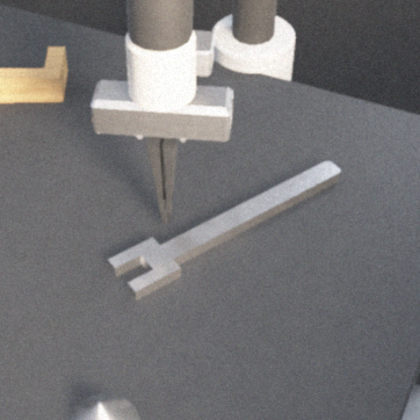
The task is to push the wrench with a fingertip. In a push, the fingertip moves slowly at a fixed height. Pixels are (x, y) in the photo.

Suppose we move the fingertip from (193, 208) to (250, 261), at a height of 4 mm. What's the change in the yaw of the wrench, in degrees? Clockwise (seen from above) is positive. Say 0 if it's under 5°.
-25
